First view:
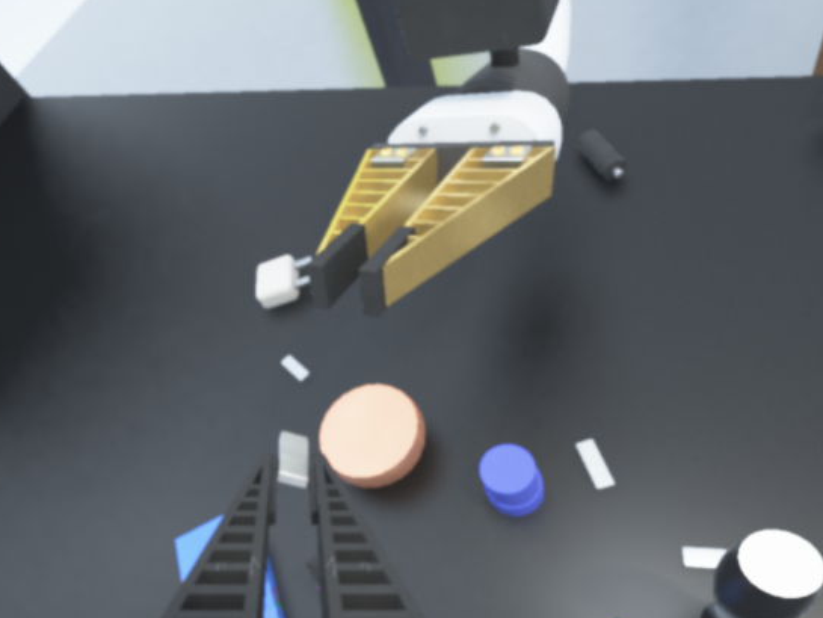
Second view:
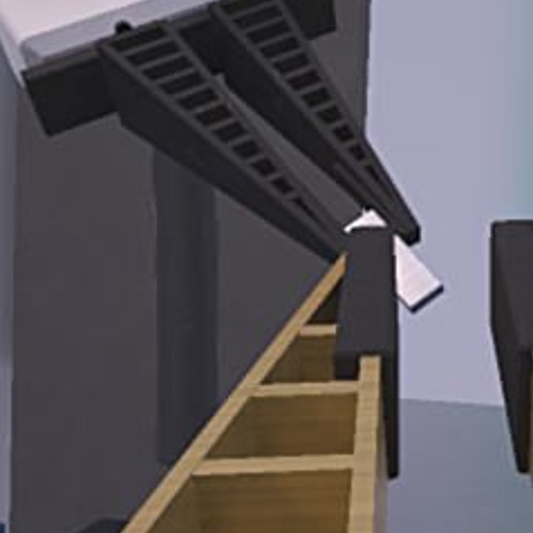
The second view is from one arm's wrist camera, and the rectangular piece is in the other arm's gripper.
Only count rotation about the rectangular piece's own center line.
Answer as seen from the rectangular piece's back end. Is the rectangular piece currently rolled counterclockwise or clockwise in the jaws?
Clockwise
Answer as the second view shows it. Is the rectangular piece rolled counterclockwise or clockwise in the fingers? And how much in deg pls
Counterclockwise, 15.4°
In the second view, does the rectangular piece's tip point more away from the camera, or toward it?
Toward
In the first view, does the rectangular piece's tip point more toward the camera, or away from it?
Away
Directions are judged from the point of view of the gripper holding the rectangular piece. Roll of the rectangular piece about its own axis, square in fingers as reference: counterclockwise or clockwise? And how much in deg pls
Clockwise, 15.4°
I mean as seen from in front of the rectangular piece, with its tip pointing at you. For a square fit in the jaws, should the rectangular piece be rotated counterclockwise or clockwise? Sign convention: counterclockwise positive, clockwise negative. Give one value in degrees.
-15.4
